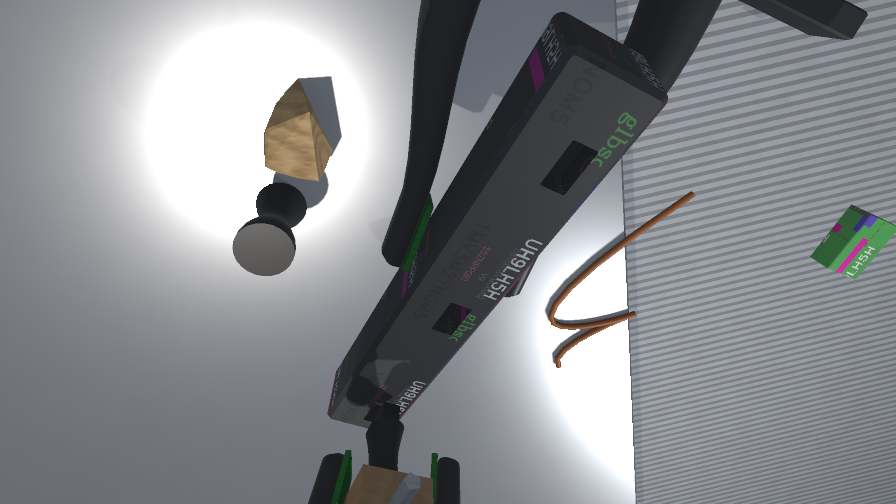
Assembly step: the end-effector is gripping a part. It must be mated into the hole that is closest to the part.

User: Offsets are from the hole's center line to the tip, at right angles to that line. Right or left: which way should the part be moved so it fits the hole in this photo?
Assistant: left
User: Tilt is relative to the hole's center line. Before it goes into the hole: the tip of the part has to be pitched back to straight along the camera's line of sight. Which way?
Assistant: Toward the lens
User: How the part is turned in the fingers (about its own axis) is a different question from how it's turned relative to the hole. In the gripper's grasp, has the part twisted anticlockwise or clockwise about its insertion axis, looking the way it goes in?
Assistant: Clockwise
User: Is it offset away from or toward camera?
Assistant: Toward
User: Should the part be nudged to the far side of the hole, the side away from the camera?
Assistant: Yes
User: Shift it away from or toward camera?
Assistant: Away
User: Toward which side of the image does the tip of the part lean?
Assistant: Left
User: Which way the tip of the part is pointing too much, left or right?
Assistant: It points too much to the left.
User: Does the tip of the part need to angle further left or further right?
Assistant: Further right
